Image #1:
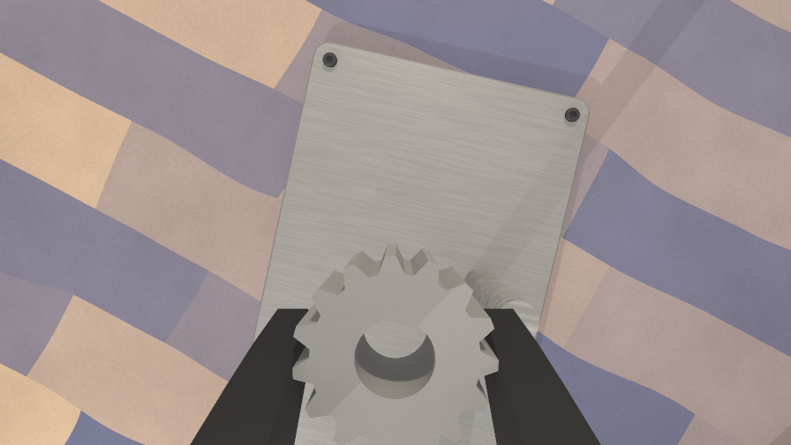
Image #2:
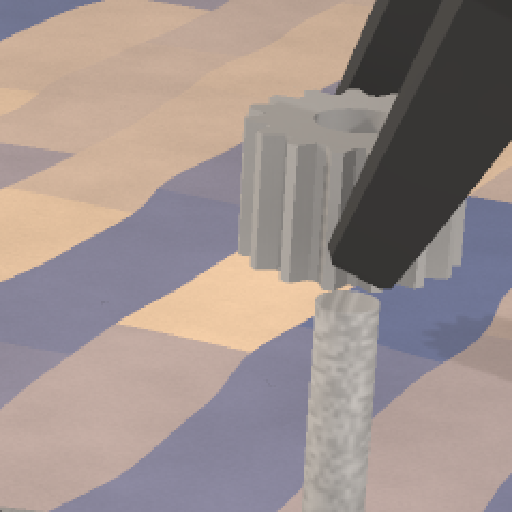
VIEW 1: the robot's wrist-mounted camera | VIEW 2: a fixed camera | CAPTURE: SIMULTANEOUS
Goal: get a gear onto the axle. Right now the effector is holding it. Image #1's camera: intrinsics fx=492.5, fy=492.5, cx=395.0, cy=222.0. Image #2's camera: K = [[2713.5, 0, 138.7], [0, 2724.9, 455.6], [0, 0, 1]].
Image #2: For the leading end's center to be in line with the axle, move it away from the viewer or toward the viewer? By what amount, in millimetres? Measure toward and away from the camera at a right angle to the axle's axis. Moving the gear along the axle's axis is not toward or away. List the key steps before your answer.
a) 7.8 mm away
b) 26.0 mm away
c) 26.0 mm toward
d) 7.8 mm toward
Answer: Image #2: leading end at [348, 254], axle at [347, 301]
Image #1: leading end at [395, 326], axle at [517, 322]
Let g be the gap along the axis, d the offset away from image #2's camera, and s the offset to the right in image #2
s ≈ -0.3 mm
In image #2 it looks 6.2 mm out along the axis: 0.94 g + 0.34 d = 6.2
In image #1 it looks -15.9 mm across the axis (right is positive): 0.62 d - 0.78 s = -15.9
Solving: g = 16.0 mm, d = -26.0 mm
Final answer: b
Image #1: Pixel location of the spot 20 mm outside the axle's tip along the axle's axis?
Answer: [546, 351]
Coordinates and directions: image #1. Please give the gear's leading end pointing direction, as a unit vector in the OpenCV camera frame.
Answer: [0.00, -0.05, 1.00]
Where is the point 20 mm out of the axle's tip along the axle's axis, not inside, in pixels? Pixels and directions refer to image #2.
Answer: [357, 166]
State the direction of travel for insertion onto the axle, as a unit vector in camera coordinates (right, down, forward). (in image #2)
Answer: [-0.03, 0.92, 0.39]
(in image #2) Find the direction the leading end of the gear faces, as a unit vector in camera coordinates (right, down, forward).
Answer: [-0.03, 0.92, 0.40]
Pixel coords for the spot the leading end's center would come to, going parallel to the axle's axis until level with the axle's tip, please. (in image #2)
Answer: [341, 367]
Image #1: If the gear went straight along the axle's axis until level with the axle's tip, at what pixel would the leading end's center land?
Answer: [395, 306]
